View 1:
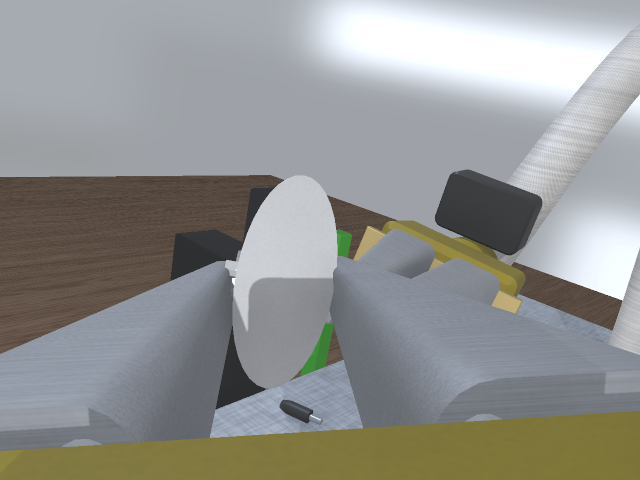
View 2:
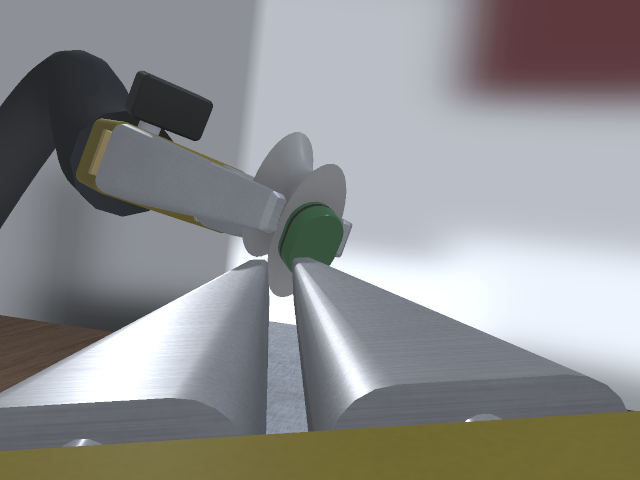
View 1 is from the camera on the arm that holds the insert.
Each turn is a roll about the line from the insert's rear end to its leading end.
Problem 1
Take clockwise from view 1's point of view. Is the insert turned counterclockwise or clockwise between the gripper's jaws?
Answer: clockwise
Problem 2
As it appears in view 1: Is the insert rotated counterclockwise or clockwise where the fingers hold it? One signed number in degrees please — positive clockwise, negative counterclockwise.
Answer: 13
